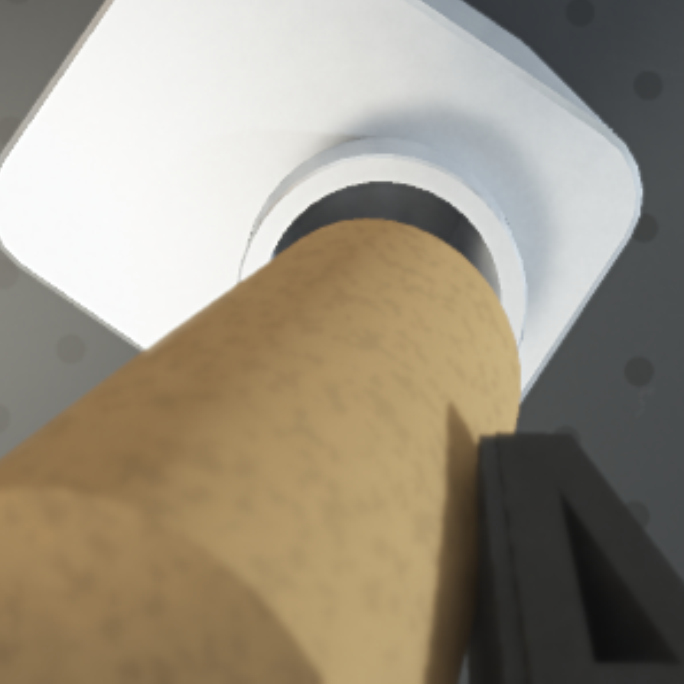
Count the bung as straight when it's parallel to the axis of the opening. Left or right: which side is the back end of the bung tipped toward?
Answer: Left

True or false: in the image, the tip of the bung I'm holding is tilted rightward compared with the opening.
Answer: True

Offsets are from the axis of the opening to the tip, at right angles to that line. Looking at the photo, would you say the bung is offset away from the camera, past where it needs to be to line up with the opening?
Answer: No

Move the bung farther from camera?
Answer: Yes
